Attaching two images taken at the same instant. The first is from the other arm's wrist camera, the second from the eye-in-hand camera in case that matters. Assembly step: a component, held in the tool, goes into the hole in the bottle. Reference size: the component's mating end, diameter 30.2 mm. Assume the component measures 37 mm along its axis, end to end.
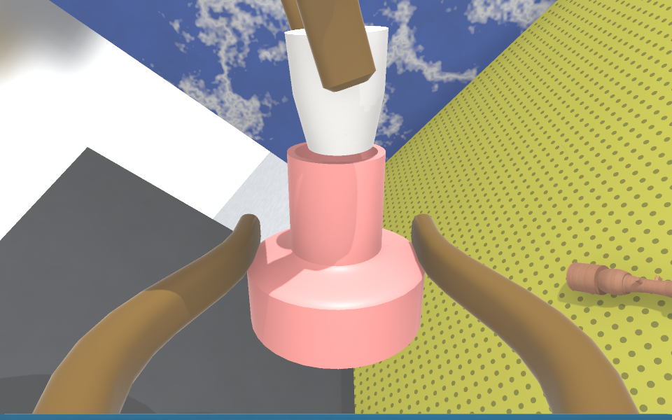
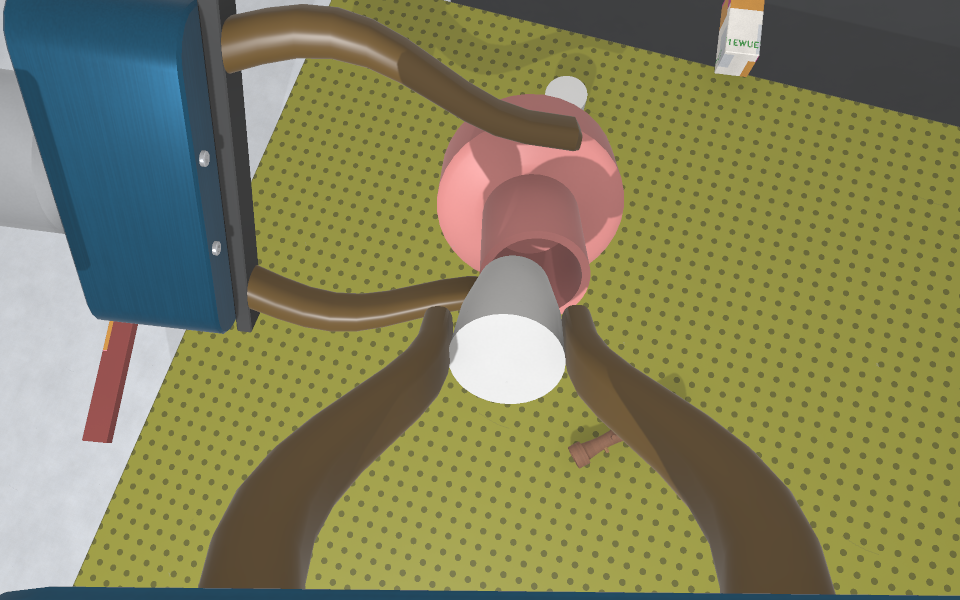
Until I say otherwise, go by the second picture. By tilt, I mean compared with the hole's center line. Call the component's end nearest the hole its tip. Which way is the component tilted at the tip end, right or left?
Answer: Right

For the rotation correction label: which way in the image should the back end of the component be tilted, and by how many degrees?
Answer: Right, 4°

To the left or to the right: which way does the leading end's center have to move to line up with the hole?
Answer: right

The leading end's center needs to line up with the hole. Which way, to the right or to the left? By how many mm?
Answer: right, 7 mm

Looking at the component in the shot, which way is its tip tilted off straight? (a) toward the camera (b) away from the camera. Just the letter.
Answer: b

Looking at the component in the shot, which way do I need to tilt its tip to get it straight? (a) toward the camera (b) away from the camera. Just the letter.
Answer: a
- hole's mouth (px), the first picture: (336, 150)
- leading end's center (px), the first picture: (340, 144)
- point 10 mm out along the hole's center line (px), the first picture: (336, 123)
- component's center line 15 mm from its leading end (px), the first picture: (339, 101)
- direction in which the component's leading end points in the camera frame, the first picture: [0.04, 0.89, 0.45]
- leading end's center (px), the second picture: (513, 286)
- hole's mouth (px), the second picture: (534, 278)
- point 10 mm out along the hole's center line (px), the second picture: (535, 297)
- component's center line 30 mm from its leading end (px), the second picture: (507, 345)
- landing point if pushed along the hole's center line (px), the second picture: (513, 279)
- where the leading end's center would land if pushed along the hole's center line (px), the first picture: (340, 155)

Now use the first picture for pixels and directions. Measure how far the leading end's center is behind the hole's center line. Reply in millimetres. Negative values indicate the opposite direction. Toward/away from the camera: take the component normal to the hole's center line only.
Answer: -7

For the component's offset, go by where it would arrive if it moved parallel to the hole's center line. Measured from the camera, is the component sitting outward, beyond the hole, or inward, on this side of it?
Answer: Inward
